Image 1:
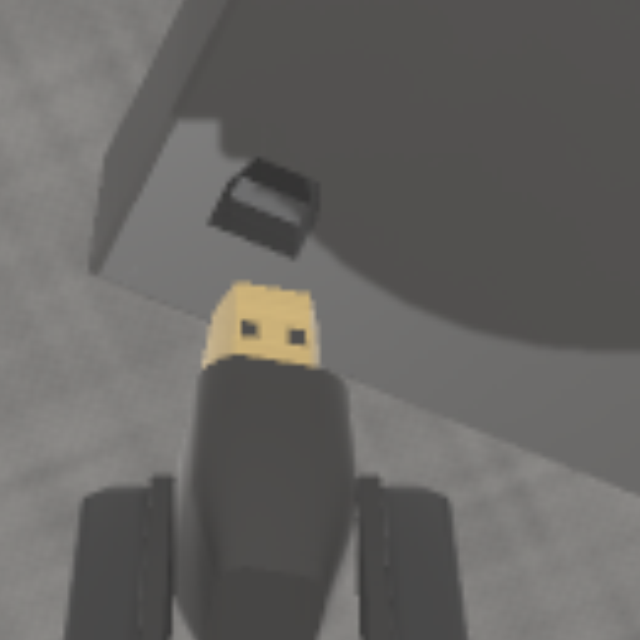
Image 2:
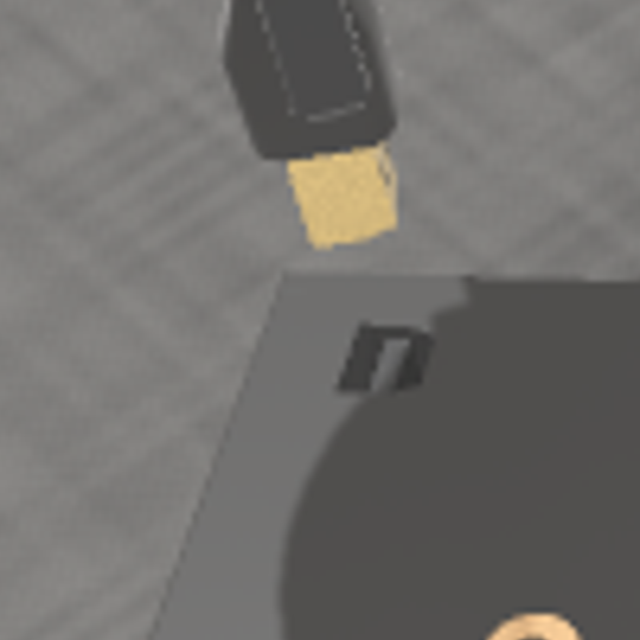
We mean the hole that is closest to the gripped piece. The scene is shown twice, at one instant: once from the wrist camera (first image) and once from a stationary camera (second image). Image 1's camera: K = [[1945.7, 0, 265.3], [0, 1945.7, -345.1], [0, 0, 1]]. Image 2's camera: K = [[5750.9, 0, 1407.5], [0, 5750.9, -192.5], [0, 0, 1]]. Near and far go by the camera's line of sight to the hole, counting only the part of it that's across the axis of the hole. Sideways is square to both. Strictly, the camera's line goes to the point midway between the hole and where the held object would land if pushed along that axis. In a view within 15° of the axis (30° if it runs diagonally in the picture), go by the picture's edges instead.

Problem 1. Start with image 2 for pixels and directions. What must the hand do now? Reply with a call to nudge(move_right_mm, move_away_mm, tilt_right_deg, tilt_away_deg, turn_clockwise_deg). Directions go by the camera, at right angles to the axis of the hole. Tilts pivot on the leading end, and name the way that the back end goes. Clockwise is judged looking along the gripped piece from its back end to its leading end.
nudge(-1.4, -0.4, 0, 0, 14)
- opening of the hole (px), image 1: (269, 206)
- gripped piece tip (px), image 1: (263, 327)
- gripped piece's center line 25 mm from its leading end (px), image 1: (263, 573)
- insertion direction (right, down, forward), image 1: [0.00, -0.29, 0.96]
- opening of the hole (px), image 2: (387, 360)
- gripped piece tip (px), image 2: (356, 210)
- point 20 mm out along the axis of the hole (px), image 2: (338, 206)
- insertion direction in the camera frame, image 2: [0.10, 0.74, 0.67]
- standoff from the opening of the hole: 18 mm
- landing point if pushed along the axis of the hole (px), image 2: (401, 351)
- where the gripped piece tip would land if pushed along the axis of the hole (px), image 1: (264, 191)

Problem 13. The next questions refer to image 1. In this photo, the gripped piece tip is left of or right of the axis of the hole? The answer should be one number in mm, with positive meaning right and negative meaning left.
0
